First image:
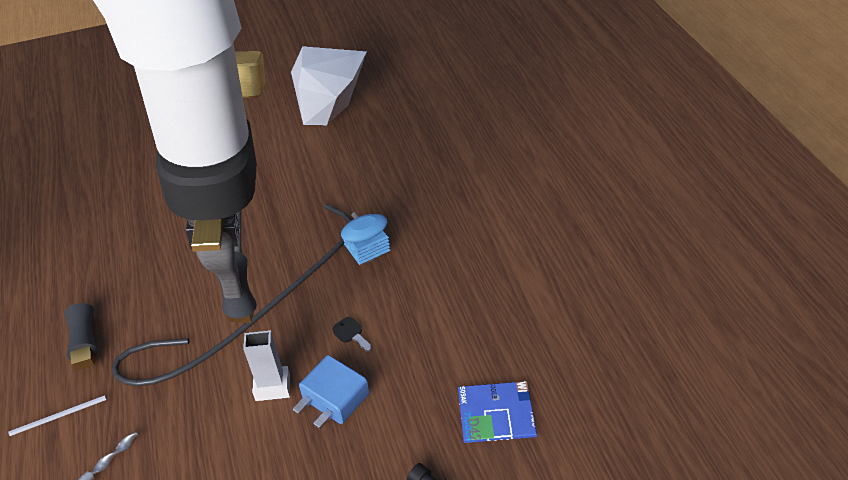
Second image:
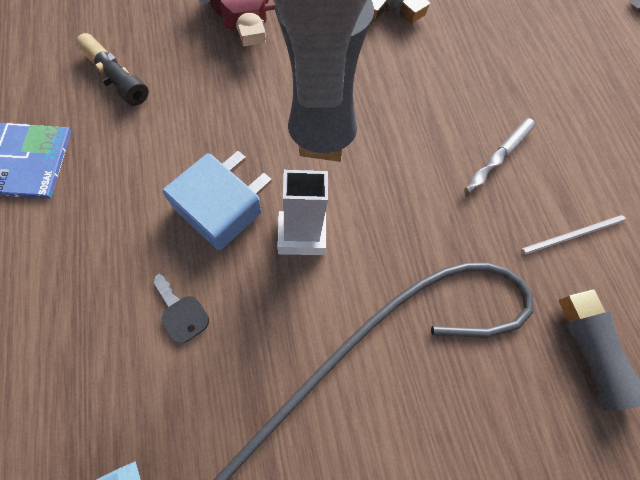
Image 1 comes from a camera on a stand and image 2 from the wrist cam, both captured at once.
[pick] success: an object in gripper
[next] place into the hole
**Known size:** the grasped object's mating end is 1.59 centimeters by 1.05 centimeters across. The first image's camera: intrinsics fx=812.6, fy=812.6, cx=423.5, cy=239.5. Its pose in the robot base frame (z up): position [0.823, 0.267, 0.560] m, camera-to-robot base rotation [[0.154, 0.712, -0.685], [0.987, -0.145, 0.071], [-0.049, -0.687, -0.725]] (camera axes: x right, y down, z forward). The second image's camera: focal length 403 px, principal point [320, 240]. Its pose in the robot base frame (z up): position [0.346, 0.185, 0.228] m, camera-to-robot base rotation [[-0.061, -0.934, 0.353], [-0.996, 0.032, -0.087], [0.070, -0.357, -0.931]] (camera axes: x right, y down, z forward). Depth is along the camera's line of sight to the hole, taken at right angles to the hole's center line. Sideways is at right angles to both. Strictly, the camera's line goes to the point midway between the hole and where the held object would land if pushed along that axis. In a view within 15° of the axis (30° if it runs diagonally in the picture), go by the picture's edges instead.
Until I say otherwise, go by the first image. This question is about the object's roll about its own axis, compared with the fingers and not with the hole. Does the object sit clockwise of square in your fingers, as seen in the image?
Yes
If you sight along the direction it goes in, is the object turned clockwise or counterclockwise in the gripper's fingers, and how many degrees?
Clockwise, 9 degrees
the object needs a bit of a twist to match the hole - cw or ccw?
ccw
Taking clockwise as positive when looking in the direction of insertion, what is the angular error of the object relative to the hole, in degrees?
9°
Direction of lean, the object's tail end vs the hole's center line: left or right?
Right
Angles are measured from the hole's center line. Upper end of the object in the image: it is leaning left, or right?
right
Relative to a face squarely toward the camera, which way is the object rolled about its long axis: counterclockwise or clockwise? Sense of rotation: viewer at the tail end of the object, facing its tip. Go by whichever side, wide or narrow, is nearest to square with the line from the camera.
Clockwise
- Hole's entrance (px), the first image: [257, 339]
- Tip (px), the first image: [242, 317]
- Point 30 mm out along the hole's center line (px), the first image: [249, 315]
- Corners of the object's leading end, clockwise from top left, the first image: [233, 311], [253, 312], [250, 323], [230, 321]
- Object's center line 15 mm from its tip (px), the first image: [239, 304]
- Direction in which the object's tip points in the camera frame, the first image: [-0.02, 0.68, 0.73]
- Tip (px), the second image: [322, 148]
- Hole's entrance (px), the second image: [305, 184]
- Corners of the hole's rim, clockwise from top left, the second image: [287, 173], [324, 174], [324, 196], [286, 195]
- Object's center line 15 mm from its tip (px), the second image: [322, 123]
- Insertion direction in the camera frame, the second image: [-0.07, 0.36, 0.93]
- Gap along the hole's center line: 28.9 mm
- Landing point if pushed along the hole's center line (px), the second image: [317, 184]
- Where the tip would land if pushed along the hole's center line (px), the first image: [250, 340]
